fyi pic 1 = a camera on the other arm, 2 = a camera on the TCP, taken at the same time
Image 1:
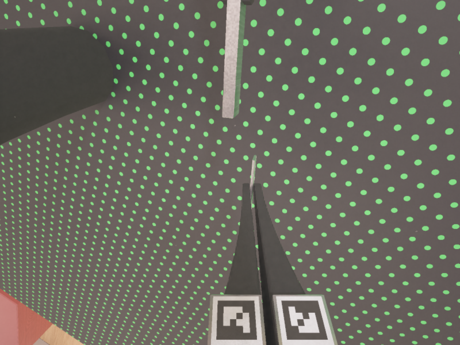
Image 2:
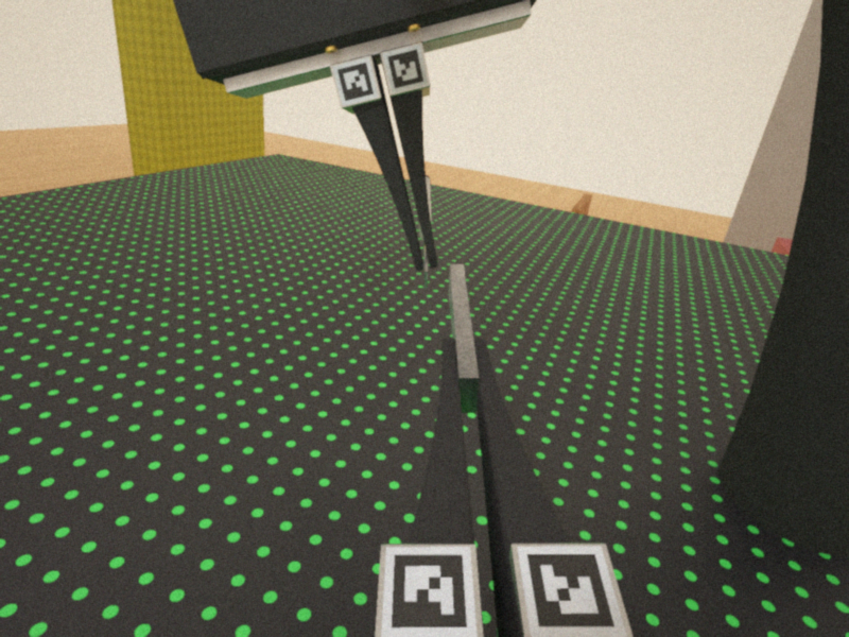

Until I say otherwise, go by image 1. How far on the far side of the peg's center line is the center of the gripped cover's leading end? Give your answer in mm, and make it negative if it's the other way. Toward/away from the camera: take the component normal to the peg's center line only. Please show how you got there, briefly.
Image 1: leading end at (230, 115), peg at (254, 157)
Image 2: leading end at (456, 278), peg at (425, 279)
Let g be the gap along the axis, d the offset away from image 1's camera, and s the offset to the right in image 1
s ≈ -13.6 mm
In image 1 it looks 19.0 mm out along the axis: 0.94 g + 0.35 d + 0.02 s = 19.0
In image 2 it looks -0.4 mm out along the axis: 0.45 g + 0.88 d + 0.13 s = -0.4
Solving: g = 24.6 mm, d = -11.0 mm
=> -11.0

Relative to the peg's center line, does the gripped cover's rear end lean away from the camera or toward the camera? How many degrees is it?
2 degrees away
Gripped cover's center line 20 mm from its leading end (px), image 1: (233, 71)
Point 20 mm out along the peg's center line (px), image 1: (257, 121)
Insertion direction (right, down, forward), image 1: [-0.05, 0.91, 0.40]
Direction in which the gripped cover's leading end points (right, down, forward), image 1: [-0.06, 0.93, 0.37]
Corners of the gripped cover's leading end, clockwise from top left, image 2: (449, 263), (463, 263), (462, 292), (448, 292)
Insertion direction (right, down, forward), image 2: [0.00, -0.51, 0.86]
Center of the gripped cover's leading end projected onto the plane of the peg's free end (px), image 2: (453, 253)
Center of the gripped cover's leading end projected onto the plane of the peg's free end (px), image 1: (228, 163)
